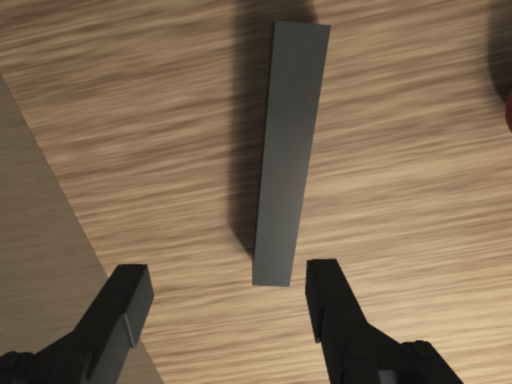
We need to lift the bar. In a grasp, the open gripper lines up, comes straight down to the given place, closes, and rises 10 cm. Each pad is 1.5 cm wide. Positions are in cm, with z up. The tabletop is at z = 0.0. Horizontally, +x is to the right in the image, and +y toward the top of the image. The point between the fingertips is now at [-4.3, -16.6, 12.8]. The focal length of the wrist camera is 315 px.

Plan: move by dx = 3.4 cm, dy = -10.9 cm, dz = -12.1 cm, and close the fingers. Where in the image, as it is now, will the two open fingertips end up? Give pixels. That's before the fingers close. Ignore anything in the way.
[249, 279] and [313, 277]

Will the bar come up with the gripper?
No

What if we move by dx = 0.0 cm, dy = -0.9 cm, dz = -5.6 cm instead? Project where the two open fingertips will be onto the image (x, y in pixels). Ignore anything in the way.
[183, 220] and [287, 217]

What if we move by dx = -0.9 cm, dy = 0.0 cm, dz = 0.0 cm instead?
[125, 280] and [280, 276]

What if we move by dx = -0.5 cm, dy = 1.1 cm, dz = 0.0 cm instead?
[130, 256] and [292, 251]

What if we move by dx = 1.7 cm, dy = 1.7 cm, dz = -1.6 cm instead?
[199, 216] and [345, 213]

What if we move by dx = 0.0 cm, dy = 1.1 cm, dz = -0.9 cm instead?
[153, 241] and [303, 237]

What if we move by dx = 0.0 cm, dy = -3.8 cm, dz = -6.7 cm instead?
[191, 251] and [283, 248]
